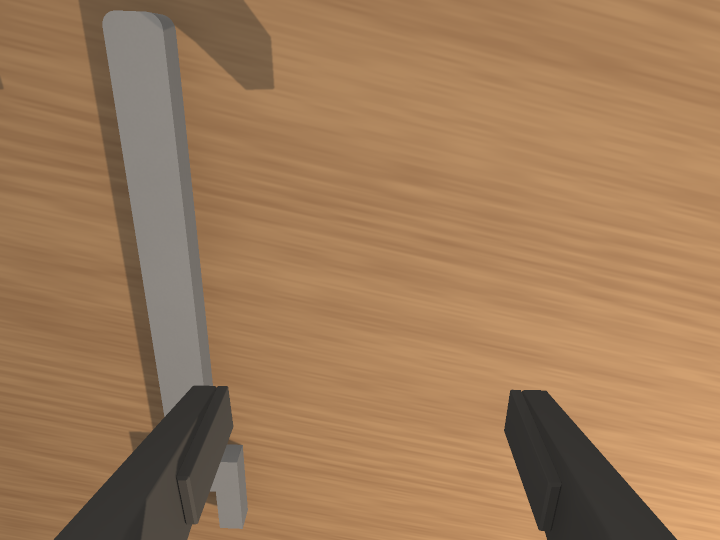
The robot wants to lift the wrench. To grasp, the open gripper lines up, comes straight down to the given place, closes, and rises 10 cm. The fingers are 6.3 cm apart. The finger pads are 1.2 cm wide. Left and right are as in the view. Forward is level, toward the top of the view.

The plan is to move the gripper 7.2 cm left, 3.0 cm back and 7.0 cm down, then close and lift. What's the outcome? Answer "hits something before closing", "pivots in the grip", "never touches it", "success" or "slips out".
success
